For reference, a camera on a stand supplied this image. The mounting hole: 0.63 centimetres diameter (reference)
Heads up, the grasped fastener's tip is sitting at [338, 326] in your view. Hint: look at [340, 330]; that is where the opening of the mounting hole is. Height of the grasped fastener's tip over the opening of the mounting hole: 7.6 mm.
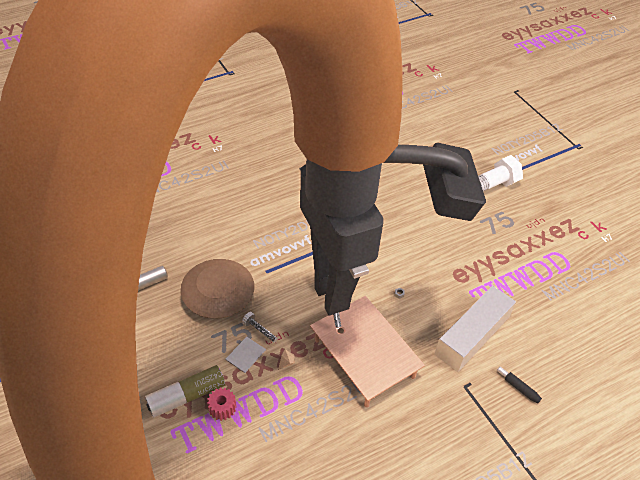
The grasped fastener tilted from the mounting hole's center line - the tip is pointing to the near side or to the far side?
Near side
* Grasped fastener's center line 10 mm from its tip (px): [336, 317]
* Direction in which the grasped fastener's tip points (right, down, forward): [0.15, 0.83, 0.53]

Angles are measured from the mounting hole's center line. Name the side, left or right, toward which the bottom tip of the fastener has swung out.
right

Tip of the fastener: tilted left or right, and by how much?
Right by 13°
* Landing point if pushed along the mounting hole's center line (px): [337, 330]
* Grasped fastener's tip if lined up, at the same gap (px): [341, 325]
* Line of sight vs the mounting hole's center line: 33°

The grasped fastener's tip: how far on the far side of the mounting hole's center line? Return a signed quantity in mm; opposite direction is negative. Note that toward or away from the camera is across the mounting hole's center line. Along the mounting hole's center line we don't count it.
-0.7

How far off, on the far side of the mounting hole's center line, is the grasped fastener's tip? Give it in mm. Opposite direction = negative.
-0.7
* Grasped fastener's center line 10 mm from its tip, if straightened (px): [338, 320]
